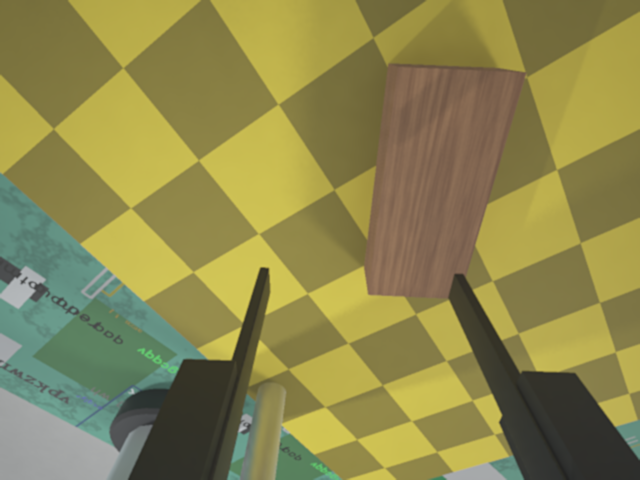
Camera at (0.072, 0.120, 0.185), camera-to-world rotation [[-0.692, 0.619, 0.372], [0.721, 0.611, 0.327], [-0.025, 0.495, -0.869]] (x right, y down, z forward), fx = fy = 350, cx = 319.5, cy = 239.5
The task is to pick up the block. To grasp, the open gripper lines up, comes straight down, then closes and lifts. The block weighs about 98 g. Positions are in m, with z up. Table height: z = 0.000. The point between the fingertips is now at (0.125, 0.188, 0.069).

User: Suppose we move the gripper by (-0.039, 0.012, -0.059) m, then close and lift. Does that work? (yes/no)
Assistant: yes

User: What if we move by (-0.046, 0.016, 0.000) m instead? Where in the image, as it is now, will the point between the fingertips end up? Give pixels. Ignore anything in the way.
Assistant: (480, 234)

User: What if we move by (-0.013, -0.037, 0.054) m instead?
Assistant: (309, 299)
